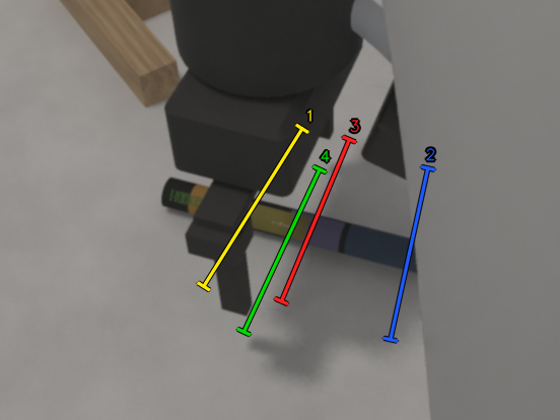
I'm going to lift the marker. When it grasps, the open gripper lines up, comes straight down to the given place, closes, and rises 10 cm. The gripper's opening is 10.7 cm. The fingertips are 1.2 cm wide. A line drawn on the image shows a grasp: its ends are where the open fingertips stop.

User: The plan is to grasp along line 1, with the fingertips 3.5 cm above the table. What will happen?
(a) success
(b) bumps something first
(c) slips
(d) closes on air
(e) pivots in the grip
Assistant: d
